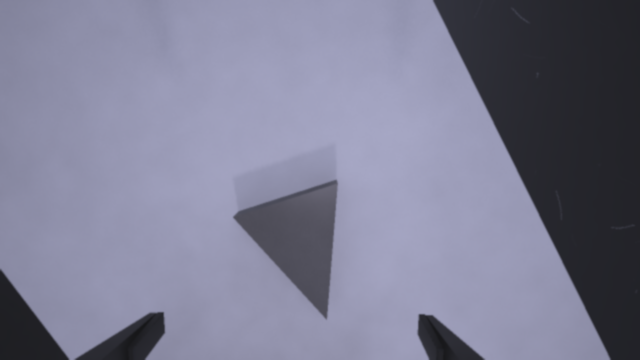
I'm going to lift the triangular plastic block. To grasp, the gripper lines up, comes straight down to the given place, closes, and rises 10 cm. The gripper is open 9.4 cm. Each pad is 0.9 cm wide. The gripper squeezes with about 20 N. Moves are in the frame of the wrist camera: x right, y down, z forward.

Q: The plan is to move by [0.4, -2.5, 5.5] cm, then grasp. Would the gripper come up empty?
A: No.
